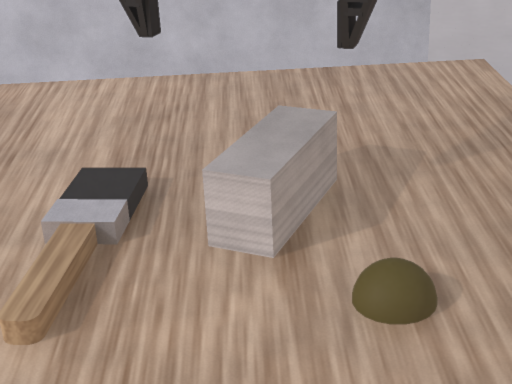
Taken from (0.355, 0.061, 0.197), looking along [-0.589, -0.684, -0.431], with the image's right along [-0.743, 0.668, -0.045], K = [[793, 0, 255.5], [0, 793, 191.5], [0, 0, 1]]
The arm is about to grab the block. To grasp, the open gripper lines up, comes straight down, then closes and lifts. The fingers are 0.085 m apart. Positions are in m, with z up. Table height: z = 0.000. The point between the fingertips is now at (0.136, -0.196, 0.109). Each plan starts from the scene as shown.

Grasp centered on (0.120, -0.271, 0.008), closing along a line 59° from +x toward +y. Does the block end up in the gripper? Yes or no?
No

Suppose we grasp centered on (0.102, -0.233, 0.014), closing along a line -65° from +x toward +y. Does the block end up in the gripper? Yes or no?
Yes

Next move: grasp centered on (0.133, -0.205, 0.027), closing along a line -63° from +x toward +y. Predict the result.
It's held firmly, and lifts cleanly.

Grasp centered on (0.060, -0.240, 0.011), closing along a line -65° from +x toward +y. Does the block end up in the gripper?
Yes

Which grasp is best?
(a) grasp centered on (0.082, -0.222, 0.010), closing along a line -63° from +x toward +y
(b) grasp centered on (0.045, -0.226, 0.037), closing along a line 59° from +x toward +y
(a)

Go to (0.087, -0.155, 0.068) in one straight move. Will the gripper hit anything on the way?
No.

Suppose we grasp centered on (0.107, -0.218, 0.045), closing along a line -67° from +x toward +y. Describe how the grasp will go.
The fingers miss it, and close on air.

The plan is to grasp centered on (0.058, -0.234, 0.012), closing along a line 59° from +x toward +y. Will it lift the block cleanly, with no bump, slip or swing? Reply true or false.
false

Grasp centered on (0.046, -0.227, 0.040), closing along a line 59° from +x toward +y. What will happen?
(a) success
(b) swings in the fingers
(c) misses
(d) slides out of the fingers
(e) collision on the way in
d

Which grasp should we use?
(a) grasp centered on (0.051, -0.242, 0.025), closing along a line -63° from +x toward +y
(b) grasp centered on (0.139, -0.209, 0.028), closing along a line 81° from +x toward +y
(a)
